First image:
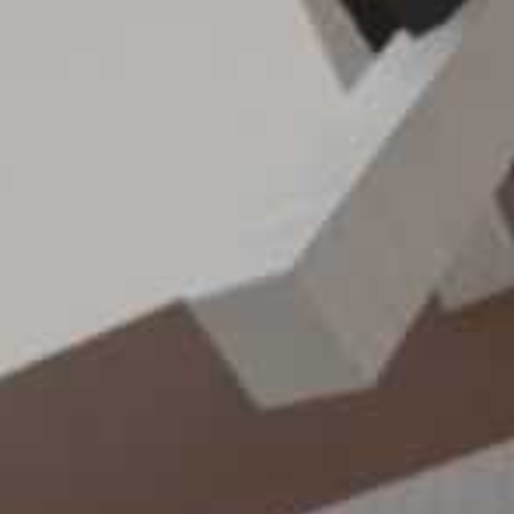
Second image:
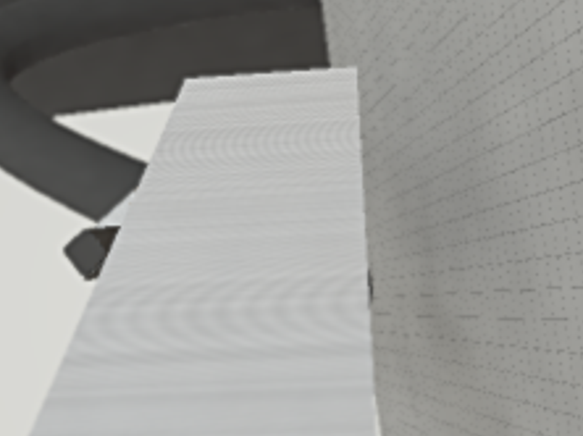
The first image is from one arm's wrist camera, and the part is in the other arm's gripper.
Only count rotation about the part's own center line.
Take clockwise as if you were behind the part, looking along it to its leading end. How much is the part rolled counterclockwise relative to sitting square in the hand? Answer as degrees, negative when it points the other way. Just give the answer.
8

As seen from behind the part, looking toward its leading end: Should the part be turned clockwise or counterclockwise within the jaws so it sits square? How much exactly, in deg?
8° clockwise

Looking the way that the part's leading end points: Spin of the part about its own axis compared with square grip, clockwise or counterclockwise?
counterclockwise
